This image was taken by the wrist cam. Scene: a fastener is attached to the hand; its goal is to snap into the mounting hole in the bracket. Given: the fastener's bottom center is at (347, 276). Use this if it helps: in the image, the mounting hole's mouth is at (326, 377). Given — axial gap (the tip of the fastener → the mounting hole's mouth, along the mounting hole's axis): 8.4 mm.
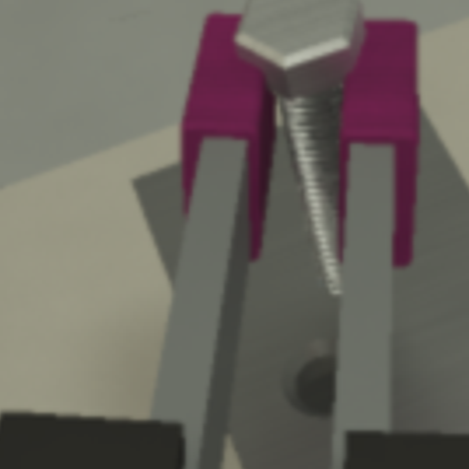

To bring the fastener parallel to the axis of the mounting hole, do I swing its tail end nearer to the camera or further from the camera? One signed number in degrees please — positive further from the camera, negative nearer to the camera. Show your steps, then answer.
If it were straight, the fastener would be seen about 35° from end-on
It's seen about 36° from end-on
Its tail end leans 36 - 35 = 1° further from the camera, so its bottom points nearer to the camera
Answer: -1

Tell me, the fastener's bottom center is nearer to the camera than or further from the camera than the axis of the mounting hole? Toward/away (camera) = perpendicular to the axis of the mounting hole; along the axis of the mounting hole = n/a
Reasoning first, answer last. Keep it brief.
Bottom at (347, 276), mounting hole at (326, 377)
Gap along the axis ≈ 8.4 mm
Pushed straight in, it lands at (354, 311)
Its miss has a component of 58.6 px further from the camera
Scale that way ≈ 6.26 px/mm
Offset = 58.6 / 6.26 = 9.4 mm
Answer: Further
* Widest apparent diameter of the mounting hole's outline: 67 px
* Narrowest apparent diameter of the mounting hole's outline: 57 px
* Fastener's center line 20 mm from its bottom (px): (329, 181)
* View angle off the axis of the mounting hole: 31°
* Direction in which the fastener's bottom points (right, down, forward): [0.08, 0.69, 0.72]
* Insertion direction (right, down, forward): [0.07, 0.68, 0.73]
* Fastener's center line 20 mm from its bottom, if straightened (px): (329, 183)
